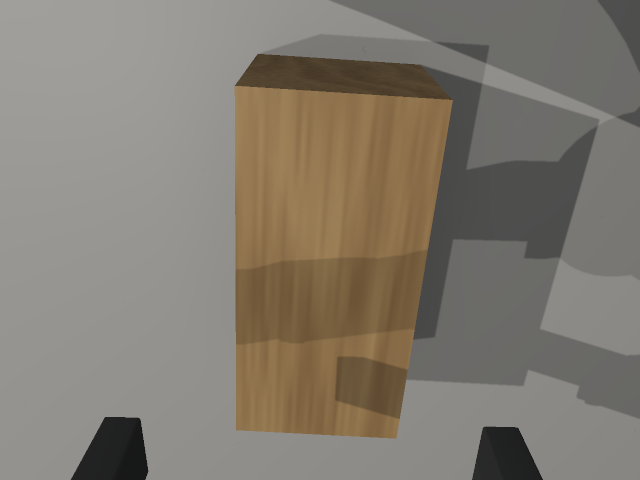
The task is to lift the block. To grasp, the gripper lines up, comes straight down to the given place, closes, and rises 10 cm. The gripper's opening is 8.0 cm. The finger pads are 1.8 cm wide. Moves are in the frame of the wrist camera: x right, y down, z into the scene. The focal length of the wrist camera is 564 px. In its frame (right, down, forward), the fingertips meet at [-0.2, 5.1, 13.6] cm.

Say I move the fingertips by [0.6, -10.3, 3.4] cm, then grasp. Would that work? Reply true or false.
true

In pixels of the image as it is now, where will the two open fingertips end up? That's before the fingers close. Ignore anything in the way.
[199, 61] and [465, 69]

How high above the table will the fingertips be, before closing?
2.6 cm

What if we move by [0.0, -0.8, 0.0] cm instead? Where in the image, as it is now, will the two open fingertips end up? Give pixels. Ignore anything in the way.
[144, 413] and [477, 422]

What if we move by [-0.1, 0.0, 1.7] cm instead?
[159, 423] and [456, 431]

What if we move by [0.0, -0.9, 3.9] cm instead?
[183, 370] and [442, 377]

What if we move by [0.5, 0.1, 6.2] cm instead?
[214, 383] and [443, 389]

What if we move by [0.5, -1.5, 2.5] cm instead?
[190, 360] and [472, 367]

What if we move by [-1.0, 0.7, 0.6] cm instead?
[112, 467] and [431, 475]

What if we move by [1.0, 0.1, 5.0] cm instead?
[222, 392] and [465, 399]
